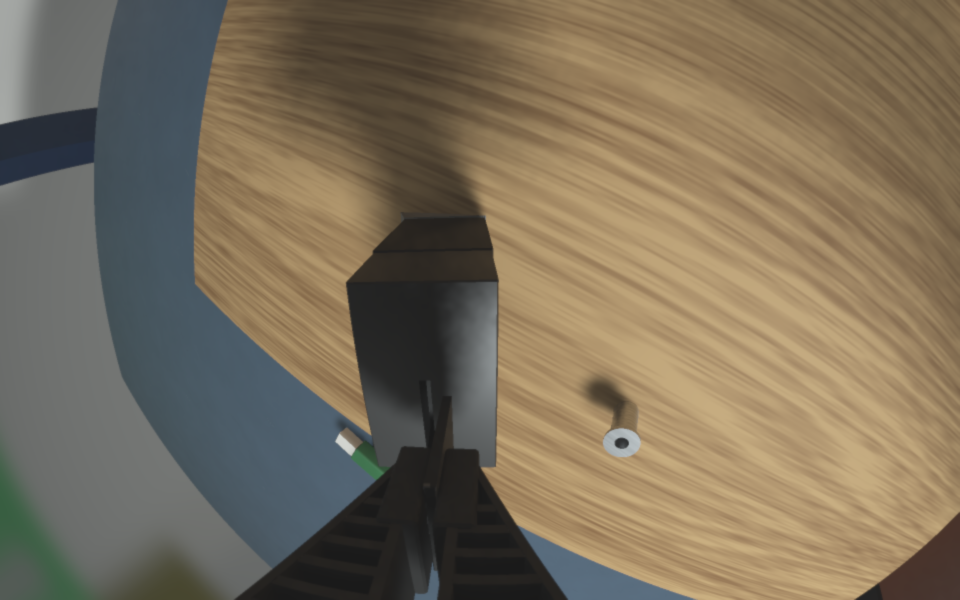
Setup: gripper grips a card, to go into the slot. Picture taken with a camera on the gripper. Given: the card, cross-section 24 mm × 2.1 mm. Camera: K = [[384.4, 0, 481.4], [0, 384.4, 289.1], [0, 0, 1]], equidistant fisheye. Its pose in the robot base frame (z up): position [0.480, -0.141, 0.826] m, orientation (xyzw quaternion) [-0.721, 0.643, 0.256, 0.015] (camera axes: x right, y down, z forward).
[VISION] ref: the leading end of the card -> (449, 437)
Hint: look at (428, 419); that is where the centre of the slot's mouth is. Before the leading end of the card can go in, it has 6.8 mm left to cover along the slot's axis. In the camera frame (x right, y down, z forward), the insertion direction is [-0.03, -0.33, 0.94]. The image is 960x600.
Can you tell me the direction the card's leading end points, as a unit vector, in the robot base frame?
[-0.14, 0.37, -0.92]
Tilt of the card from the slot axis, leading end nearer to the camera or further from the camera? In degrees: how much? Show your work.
If it were straight, the card would be seen about 41° from end-on
It's seen about 35° from end-on
Its rear end leans 41 - 35 = 6° nearer to the camera, so its leading end points further from the camera
So: 6 degrees further
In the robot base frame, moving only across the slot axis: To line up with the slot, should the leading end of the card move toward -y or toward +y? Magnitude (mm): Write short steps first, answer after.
Move to the right ≈ -5.7 mm, along [-0.09, -0.90, -0.42]
Move further from the camera ≈ 0.5 mm, along [-1.00, 0.07, 0.06]
y: -5.7 × -0.9 + 0.5 × 0.07 = 5.2 mm
So: 5.2 mm +y
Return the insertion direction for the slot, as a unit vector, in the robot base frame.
[-0.02, 0.42, -0.91]
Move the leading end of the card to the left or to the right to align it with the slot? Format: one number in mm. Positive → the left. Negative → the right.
5.7
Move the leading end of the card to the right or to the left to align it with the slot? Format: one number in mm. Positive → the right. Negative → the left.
-5.7
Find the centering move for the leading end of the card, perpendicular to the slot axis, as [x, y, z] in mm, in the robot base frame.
[0.0, 5.2, 2.4]
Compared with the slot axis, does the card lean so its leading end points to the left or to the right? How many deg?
3 degrees right
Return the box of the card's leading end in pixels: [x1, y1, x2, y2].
[442, 395, 455, 474]
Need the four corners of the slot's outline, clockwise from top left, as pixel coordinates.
(418, 380), (430, 380), (437, 453), (427, 453)
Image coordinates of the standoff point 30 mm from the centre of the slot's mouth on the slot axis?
(416, 509)
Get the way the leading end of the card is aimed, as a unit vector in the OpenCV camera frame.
[0.01, -0.21, 0.98]
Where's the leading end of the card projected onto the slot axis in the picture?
(426, 436)
